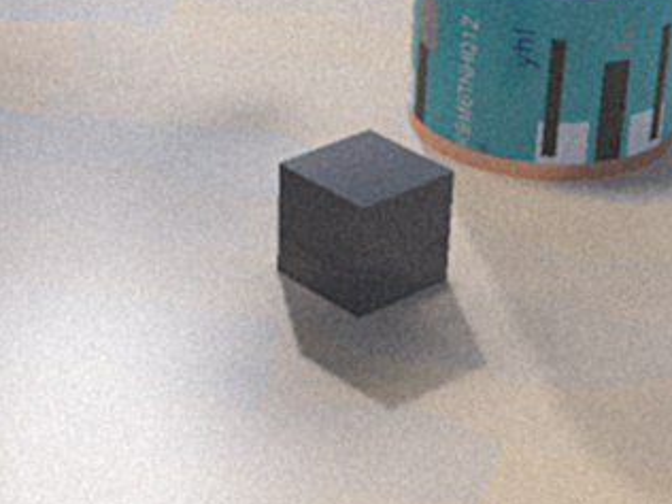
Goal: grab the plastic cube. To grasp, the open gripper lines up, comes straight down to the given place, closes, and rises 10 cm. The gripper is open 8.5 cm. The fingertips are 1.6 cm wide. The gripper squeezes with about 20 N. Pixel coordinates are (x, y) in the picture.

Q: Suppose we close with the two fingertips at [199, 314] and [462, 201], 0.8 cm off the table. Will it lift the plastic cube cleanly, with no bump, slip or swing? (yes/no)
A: yes
